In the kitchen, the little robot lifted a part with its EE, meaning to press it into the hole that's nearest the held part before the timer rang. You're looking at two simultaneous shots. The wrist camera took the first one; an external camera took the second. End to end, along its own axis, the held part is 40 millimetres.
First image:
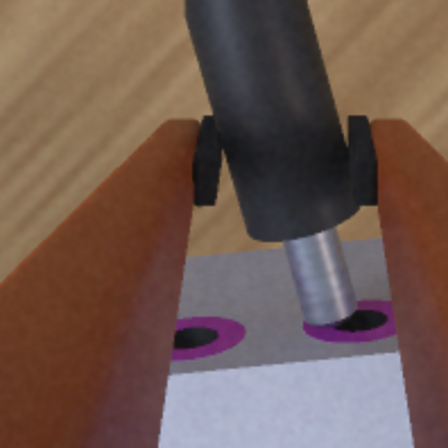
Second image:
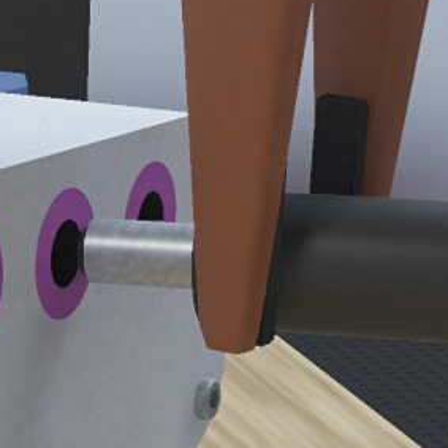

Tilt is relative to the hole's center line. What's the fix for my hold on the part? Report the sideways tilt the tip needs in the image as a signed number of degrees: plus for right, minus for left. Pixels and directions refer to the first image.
-9°

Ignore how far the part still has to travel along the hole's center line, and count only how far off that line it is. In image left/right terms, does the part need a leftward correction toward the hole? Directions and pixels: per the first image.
No

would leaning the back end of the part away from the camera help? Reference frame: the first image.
yes
